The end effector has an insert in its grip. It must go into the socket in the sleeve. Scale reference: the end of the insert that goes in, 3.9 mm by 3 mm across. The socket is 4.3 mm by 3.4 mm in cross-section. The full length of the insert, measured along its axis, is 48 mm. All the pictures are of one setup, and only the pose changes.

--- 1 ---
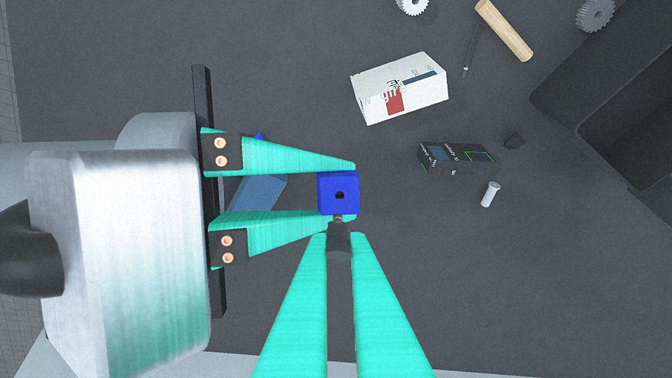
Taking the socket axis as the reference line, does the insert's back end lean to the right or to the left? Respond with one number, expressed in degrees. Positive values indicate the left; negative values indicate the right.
2.8
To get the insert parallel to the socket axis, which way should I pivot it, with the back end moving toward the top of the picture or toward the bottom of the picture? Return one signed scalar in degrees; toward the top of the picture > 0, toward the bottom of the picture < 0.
0.2
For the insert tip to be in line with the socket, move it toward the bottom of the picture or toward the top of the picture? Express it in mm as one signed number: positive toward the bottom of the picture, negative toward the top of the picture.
-4.5
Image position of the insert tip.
(337, 217)
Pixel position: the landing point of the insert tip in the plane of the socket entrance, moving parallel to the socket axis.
(334, 205)
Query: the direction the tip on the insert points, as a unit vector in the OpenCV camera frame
[0.00, -0.13, 0.99]

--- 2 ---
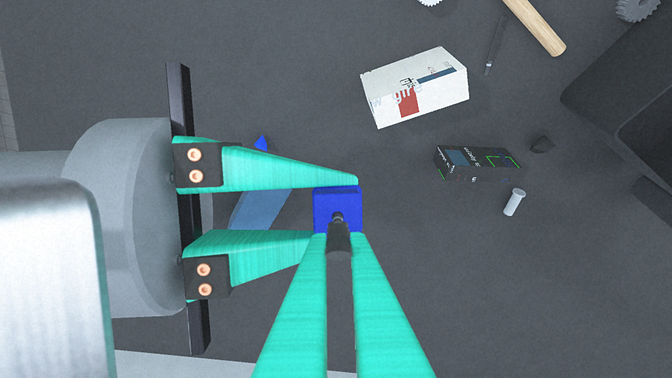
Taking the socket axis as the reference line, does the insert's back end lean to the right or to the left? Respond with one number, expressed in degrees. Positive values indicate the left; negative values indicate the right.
0.0
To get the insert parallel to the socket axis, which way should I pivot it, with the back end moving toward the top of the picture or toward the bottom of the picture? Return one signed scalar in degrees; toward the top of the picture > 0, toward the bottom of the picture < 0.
0.0
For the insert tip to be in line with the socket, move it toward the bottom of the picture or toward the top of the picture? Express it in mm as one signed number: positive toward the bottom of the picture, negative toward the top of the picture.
0.0
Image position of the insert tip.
(337, 217)
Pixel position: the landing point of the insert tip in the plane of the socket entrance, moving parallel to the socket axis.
(337, 217)
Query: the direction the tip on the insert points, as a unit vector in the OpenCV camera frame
[0.00, -0.13, 0.99]

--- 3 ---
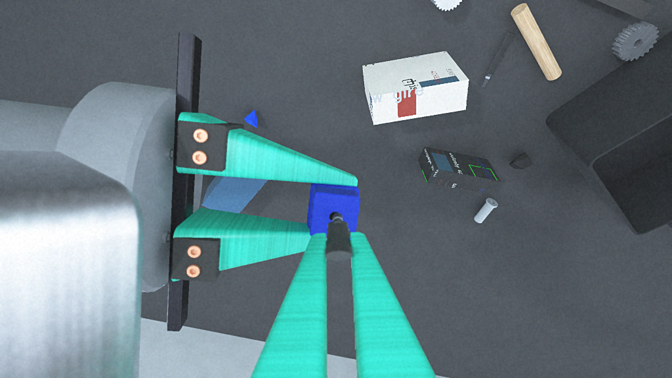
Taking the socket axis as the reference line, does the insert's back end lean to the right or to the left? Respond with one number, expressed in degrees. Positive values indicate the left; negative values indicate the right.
2.5
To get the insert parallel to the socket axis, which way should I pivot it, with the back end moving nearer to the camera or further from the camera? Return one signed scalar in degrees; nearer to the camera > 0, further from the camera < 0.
-4.4
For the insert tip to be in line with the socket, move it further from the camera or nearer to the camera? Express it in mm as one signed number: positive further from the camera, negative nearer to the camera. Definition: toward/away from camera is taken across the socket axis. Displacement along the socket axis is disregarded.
0.3
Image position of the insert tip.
(337, 217)
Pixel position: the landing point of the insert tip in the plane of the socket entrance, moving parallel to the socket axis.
(337, 215)
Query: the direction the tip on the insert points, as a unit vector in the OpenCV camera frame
[0.00, -0.13, 0.99]

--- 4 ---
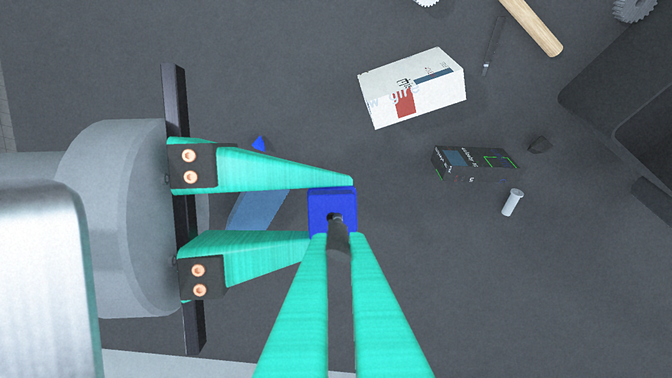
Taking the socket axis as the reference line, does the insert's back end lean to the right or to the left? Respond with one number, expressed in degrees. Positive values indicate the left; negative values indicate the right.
0.0
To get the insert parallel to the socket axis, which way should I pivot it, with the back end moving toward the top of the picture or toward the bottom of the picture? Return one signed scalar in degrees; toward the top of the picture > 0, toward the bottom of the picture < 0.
0.0
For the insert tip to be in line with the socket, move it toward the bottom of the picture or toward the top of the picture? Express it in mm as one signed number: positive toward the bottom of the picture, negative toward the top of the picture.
0.4
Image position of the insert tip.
(337, 217)
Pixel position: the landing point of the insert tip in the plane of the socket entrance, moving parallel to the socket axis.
(337, 216)
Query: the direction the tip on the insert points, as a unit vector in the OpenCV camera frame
[0.00, -0.13, 0.99]

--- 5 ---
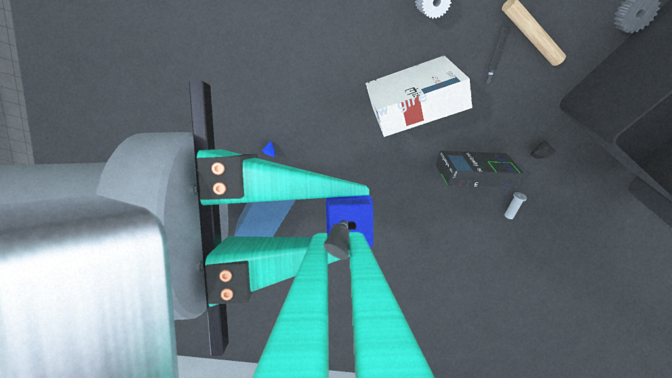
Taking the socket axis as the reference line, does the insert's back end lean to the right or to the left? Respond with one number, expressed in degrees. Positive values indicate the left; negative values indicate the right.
3.7
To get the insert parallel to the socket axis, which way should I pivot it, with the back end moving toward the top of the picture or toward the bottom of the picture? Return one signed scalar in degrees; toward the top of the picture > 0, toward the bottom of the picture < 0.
-4.9
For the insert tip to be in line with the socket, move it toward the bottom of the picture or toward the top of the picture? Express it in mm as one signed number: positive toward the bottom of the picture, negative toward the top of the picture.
2.7
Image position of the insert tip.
(343, 224)
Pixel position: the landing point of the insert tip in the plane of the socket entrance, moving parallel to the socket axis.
(343, 220)
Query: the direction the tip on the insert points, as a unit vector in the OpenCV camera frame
[0.06, -0.04, 1.00]

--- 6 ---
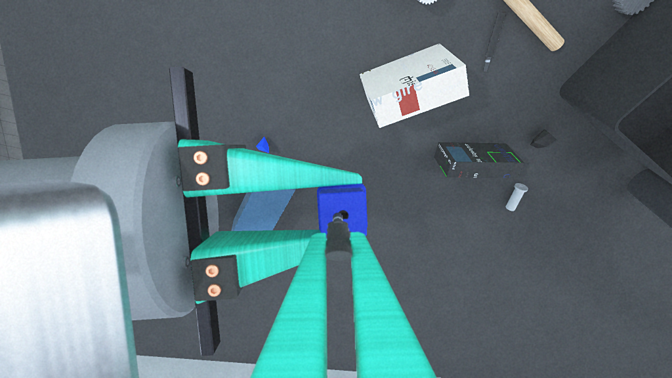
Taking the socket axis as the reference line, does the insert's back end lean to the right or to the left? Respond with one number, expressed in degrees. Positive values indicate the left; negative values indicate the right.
0.0
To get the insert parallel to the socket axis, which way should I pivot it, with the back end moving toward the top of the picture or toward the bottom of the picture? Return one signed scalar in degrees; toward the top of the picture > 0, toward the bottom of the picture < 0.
0.0
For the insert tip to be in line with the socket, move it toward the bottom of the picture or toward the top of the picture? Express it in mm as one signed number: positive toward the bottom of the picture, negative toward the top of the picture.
-0.2
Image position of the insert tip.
(337, 217)
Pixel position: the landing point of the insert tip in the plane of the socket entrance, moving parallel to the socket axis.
(337, 216)
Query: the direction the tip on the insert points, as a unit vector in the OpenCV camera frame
[0.00, -0.13, 0.99]

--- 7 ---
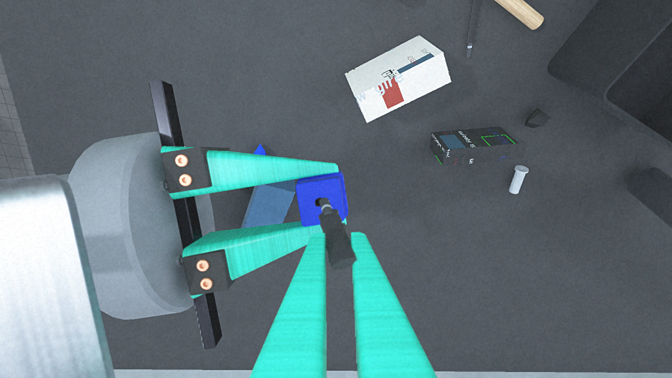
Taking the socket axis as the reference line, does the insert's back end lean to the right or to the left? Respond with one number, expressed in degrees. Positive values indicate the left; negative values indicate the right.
-9.9
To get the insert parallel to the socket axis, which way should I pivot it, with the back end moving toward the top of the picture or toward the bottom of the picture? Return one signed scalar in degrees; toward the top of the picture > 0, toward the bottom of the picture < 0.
11.3
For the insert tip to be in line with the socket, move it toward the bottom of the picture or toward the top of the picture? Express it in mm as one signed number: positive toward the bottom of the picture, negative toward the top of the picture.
2.0
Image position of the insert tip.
(324, 201)
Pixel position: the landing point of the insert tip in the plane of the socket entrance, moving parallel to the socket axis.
(326, 198)
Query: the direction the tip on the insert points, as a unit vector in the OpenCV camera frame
[-0.14, -0.30, 0.94]

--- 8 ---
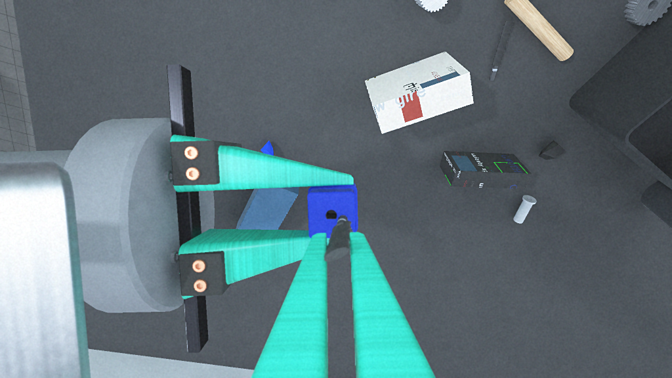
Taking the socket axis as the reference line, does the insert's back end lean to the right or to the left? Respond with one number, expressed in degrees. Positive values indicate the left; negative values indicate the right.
1.0
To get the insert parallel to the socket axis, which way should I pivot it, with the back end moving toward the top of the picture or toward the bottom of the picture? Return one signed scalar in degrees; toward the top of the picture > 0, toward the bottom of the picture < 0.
0.1
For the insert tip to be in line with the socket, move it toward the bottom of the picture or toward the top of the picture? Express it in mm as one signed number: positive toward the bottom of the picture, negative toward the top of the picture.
-1.5
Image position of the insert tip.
(343, 219)
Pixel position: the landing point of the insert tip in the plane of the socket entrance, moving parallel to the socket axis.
(343, 219)
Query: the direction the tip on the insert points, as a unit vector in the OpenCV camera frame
[0.06, -0.10, 0.99]
